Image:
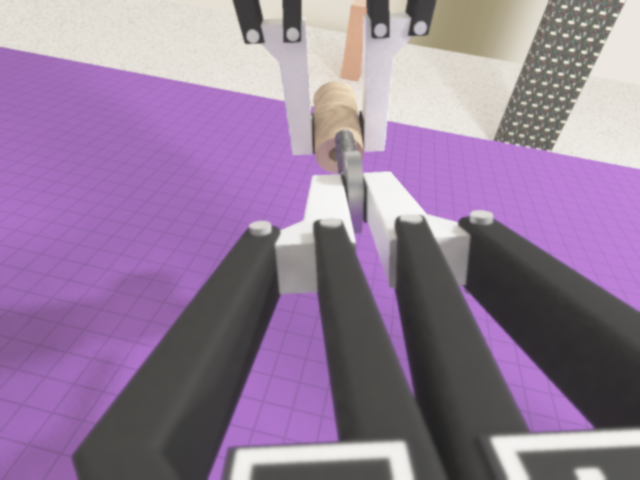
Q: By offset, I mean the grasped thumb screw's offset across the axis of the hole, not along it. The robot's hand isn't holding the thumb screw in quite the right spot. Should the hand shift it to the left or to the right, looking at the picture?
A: It should shift it to the left.
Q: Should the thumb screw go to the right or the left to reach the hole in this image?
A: The left
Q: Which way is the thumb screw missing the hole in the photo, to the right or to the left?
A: It's missing it to the right.
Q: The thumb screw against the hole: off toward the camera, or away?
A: toward the camera
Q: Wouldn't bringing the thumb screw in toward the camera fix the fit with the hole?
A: No
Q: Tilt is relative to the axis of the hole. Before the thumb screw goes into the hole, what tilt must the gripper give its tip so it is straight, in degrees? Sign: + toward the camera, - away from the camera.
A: +16°
